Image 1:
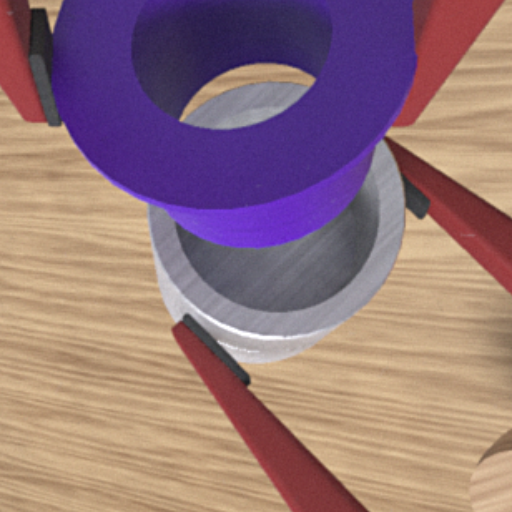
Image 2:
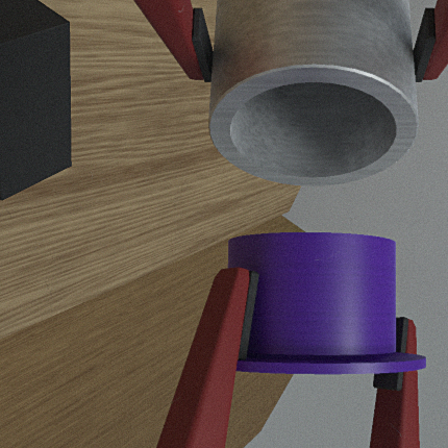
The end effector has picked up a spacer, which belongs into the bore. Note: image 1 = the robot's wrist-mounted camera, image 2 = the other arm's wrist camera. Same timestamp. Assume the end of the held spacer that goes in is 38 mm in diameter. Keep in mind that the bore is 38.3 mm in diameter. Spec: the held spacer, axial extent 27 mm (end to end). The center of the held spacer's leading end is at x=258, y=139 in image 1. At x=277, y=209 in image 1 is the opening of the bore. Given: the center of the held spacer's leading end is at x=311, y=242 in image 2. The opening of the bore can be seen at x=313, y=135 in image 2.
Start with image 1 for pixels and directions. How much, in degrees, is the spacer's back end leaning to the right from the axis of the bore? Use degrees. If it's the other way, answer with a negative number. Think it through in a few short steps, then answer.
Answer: Leading end at x=258, y=139
20 mm back along its center line: x=238, y=68
If it were straight, that would be at x=268, y=98
The difference has a component of 28.9 px to the left
At about 6.99 px/mm, that's 28.9 / 6.99 = 4.1 mm
Its back end leans asin(4.1 / 20) = 12° that way, so its leading end points to the right
=> -12

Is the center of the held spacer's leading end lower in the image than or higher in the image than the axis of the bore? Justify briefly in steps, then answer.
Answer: Leading end at x=258, y=139, bore at x=277, y=209
Gap along the axis ≈ 23.7 mm
Pushed straight in, it lands at x=249, y=176
Its miss has a component of 32.1 px toward the top of the picture
Scale that way ≈ 5.38 px/mm
Offset = 32.1 / 5.38 = 6.0 mm
=> higher

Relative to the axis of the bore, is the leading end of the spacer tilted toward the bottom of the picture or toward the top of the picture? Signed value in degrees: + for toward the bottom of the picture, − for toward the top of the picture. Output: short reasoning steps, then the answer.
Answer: Leading end at x=258, y=139
20 mm back along its center line: x=238, y=68
If it were straight, that would be at x=268, y=98
The difference has a component of 31.9 px toward the top of the picture
At about 6.94 px/mm, that's 31.9 / 6.94 = 4.6 mm
Its back end leans asin(4.6 / 20) = 13° that way, so its leading end points toward the bottom of the picture
=> 13
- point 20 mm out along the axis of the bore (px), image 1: x=288, y=182
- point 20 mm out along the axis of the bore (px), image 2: x=313, y=212
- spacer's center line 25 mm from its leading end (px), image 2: x=310, y=353
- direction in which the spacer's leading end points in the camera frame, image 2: [0.01, -1.00, 0.08]
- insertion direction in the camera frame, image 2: [0.00, -0.92, 0.39]
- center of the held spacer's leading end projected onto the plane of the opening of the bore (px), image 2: x=311, y=154
